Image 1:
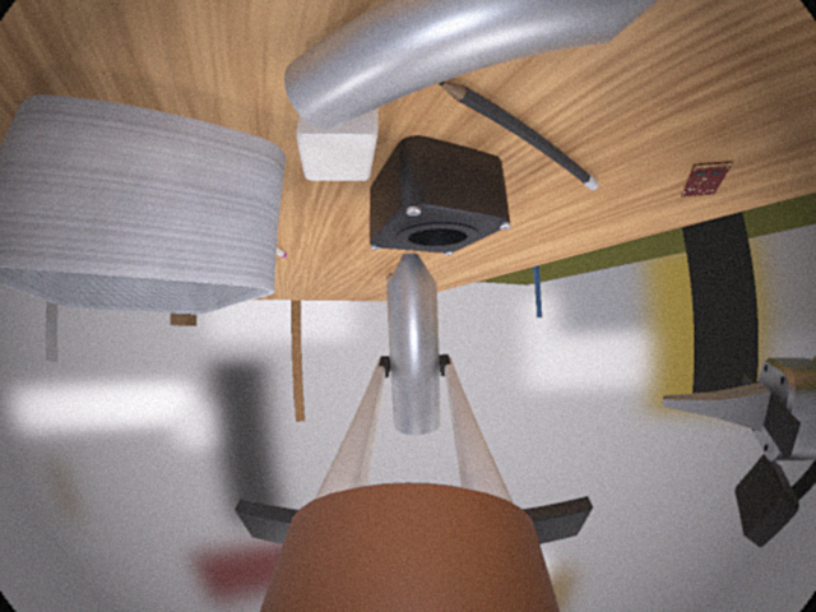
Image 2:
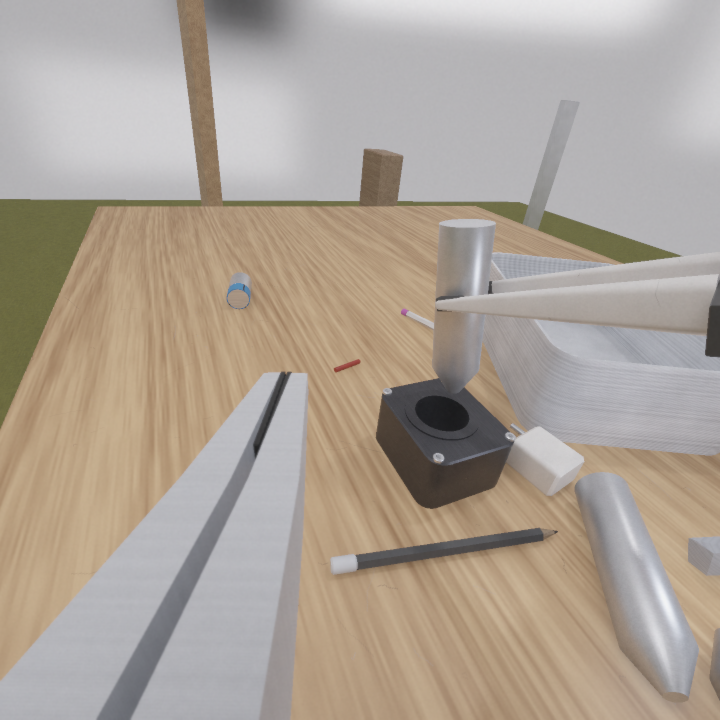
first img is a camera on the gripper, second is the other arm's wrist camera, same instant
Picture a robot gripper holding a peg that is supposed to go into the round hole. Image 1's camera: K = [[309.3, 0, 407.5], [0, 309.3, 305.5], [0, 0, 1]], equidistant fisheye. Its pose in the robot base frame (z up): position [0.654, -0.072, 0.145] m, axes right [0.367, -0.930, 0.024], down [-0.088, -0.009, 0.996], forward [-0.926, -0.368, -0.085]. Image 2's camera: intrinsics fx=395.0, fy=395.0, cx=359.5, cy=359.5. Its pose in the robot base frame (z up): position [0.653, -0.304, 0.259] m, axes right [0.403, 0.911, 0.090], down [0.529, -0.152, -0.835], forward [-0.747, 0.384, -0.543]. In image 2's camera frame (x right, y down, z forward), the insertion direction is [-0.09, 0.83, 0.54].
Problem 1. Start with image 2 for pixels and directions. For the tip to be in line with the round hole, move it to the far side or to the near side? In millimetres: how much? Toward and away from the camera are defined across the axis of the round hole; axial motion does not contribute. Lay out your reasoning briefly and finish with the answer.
Image 2: tip at (453, 390), round hole at (442, 412)
Image 1: tip at (410, 253), round hole at (437, 238)
Let g be the gap along the axis, d the offset away from image 2's camera, and s the offset to the right in image 2
s ≈ 3.4 mm
In image 2 it looks 17.2 mm out along the axis: 0.79 g + 0.62 d = 17.2
In image 1 it looks -17.3 mm across the axis (right is positive): -0.95 d - 0.32 s = -17.3
Solving: g = 8.4 mm, d = 17.1 mm
So: 17.1 mm to the near side

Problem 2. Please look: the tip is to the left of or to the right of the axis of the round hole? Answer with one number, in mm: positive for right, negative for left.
3.4

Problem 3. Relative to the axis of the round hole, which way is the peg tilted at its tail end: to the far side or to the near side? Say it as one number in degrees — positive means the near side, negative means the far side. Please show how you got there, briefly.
If it were straight, the peg would be seen about 55° from end-on
It's seen about 59° from end-on
Its tail end leans 59 - 55 = 4° to the far side, so its tip points to the near side
So: -4

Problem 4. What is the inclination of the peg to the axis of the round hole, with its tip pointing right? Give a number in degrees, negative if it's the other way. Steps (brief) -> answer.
Tip at (453, 390)
50 mm back along its center line: (458, 323)
If it were straight, that would be at (470, 327)
The difference has a component of 12.4 px left
At about 1.61 px/mm, that's 12.4 / 1.61 = 7.7 mm
Its tail end leans asin(7.7 / 50) = 9° that way, so its tip points right
So: 9

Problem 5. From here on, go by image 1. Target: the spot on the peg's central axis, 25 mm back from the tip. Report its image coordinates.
(411, 294)

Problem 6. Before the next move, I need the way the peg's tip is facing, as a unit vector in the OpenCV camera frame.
[-0.04, -1.00, -0.08]

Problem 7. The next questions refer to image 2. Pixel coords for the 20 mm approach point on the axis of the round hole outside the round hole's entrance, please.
(448, 389)

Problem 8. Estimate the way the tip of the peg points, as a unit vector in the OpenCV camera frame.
[0.04, 0.89, 0.46]

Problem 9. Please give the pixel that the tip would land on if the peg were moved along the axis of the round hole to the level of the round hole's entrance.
(450, 399)

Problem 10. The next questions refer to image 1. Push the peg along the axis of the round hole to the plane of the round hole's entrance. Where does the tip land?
(409, 240)
